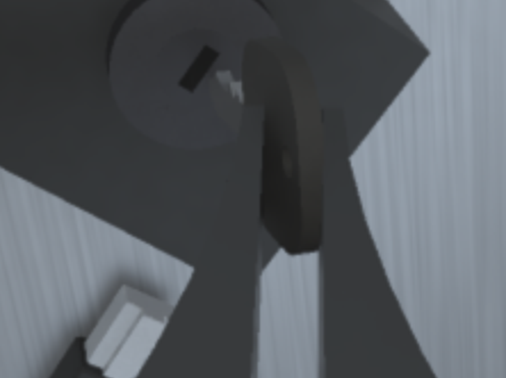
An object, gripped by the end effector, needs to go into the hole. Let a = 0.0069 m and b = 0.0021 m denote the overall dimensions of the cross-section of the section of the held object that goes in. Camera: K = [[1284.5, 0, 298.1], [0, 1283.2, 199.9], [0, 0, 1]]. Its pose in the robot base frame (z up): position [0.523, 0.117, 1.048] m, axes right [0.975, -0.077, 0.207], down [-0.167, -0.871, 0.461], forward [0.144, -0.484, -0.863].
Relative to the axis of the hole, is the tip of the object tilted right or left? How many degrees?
8° left

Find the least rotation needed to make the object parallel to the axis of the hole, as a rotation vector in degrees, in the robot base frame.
[9, -6, 0]

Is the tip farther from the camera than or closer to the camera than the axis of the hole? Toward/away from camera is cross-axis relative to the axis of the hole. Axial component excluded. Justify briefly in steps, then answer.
Tip at (216,84), hole at (198,68)
Gap along the axis ≈ 3.1 mm
Pushed straight in, it lands at (212,76)
Its miss has a component of 12.3 px farther from the camera
Scale that way ≈ 6.09 px/mm
Offset = 12.3 / 6.09 = 2.0 mm
So: Farther

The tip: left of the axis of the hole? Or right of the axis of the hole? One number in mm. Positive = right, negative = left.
+1.6

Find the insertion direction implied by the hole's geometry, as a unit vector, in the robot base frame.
[0.00, 0.00, -1.00]

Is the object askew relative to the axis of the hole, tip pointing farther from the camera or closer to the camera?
Farther

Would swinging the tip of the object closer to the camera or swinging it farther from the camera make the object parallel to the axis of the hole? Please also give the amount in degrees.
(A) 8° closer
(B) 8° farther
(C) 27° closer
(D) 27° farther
A

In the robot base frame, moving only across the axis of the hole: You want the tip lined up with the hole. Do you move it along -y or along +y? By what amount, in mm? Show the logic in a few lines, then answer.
Move right ≈ -1.6 mm, along [0.97, 0.23, 0.00]
Move farther from the camera ≈ -2.0 mm, along [0.23, -0.97, 0.00]
y: -1.6 × 0.23 + -2.0 × -0.97 = 1.6 mm
So: 1.6 mm +y

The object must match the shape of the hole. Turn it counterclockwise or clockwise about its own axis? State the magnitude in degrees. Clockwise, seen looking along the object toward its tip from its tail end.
37° clockwise

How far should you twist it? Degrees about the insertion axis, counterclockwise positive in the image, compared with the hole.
-37

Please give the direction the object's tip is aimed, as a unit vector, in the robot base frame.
[-0.10, -0.16, -0.98]
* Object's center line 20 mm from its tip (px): (250,116)
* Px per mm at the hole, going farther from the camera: 6.1
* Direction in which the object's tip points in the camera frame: [-0.29, -0.30, 0.91]
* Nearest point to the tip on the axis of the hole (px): (201,76)
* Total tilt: 11°
